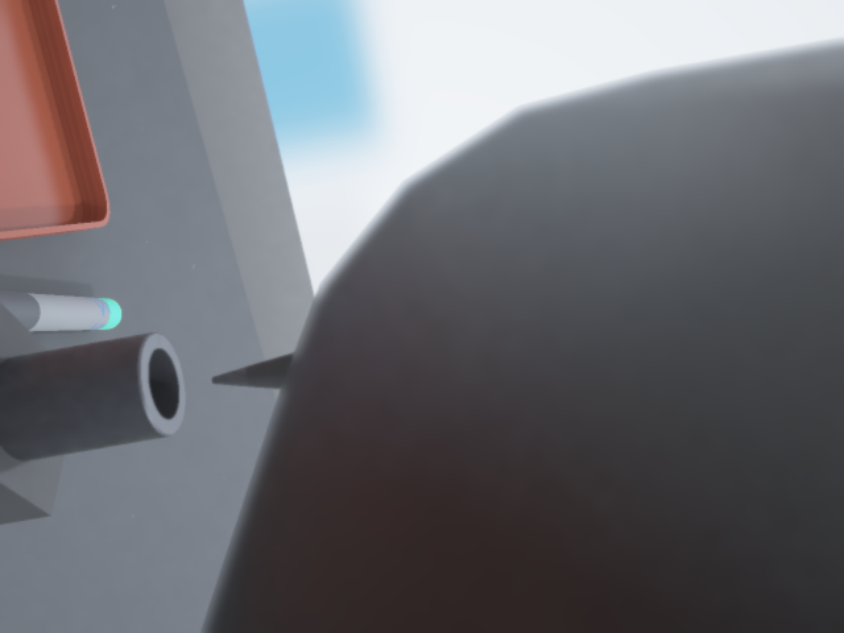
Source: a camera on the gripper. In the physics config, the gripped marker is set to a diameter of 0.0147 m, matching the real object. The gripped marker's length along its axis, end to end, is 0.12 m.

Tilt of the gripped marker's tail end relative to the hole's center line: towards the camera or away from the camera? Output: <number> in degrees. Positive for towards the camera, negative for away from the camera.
-4

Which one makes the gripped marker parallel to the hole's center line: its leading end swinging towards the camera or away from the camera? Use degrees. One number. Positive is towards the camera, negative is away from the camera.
-4

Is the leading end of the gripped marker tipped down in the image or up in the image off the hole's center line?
up

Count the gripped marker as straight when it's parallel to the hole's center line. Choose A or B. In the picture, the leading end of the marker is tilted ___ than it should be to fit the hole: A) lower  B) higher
B

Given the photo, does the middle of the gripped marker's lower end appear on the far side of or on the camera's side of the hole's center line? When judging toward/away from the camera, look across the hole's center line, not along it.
camera's side

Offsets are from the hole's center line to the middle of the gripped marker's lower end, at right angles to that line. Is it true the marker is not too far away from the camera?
Yes
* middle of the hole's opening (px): [164, 383]
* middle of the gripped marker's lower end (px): [212, 380]
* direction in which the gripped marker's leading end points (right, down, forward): [-0.99, 0.11, -0.05]
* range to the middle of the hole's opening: 15.2 cm
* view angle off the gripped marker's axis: 75°
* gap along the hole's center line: 10.5 mm
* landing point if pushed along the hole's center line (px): [163, 389]
